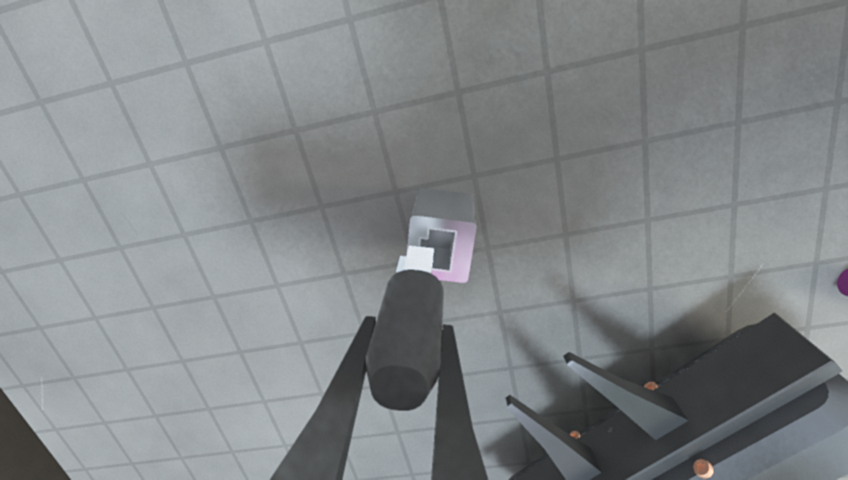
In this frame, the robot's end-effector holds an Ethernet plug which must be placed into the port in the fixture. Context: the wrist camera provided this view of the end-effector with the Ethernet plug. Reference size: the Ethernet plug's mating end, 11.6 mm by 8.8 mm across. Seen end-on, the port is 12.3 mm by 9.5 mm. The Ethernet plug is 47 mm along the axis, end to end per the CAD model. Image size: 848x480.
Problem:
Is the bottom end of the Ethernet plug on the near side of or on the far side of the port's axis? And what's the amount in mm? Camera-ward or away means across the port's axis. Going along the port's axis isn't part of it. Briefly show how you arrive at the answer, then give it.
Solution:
Tip at (419, 265), port at (439, 250)
Gap along the axis ≈ 7.1 mm
Pushed straight in, it lands at (421, 254)
Its miss has a component of 6.8 px to the far side
Scale that way ≈ 3.12 px/mm
Offset = 6.8 / 3.12 = 2.2 mm
So: far side, 2.2 mm

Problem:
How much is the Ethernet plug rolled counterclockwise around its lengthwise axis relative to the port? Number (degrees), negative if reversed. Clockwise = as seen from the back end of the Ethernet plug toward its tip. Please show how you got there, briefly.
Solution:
Across its tip, its midline runs from (403, 264) to (435, 267)
Matched to the port, that would run from (403, 263) to (435, 267)
So it's rolled about 1° counterclockwise
So: 1
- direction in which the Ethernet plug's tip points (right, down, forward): [0.07, -0.40, 0.91]
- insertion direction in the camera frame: [0.07, -0.40, 0.91]
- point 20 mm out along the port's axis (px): (436, 284)
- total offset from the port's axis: 5.5 mm
